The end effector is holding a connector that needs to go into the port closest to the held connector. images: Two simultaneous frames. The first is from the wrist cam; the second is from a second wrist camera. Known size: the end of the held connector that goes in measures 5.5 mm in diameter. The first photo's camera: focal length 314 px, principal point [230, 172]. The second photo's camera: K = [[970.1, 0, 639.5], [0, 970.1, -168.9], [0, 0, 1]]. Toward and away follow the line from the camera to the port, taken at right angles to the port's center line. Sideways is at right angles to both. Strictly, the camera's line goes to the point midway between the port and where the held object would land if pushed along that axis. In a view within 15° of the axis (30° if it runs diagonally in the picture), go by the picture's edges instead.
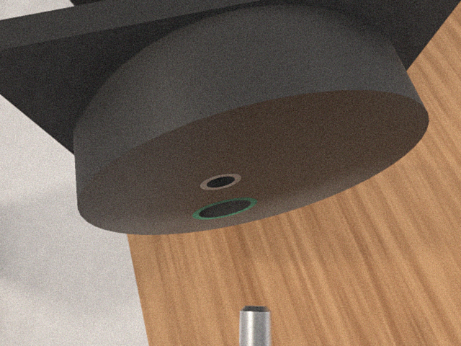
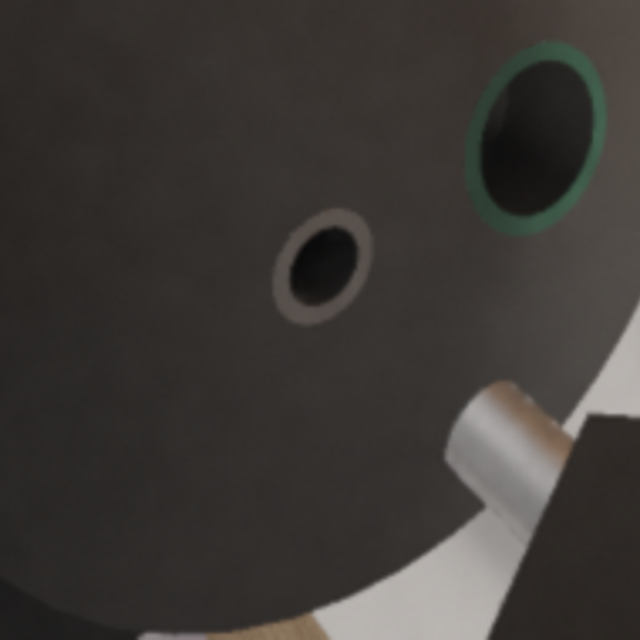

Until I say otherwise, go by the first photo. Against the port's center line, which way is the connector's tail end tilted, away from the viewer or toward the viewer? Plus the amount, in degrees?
1° toward

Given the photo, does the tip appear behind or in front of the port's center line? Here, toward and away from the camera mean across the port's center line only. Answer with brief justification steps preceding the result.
The first photo: tip at [255, 305], port at [220, 182]
The second photo: tip at [474, 416], port at [324, 265]
Let g be the gap along the axis, d the offset away from the first photo's camera, and s the offset to the right in the first photo
s ≈ 1.1 mm
In the first photo it looks 22.2 mm out along the axis: 0.95 g + 0.32 d = 22.2
In the second photo it looks 2.7 mm across the axis (down is positive): -0.82 d - 0.57 s = 2.7
Solving: g = 24.7 mm, d = -4.1 mm
=> In front

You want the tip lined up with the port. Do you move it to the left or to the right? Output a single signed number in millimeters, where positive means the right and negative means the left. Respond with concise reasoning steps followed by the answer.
Tip at [255, 305], port at [220, 182]
Gap along the axis ≈ 24.8 mm
Pushed straight in, it lands at [224, 174]
Its miss has a component of 5.2 px to the right
Scale that way ≈ 4.86 px/mm
Offset = 5.2 / 4.86 = 1.1 mm
=> -1.1
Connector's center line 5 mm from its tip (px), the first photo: [255, 338]
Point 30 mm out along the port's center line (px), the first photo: [256, 336]
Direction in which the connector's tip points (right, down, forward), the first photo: [0.02, -0.93, 0.36]
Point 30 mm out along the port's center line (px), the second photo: [583, 421]
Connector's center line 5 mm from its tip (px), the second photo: [529, 470]
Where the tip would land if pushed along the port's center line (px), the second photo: [275, 283]

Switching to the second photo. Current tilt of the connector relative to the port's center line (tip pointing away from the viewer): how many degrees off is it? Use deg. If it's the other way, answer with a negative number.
-11

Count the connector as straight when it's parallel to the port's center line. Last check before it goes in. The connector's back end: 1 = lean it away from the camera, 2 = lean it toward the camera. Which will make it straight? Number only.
2
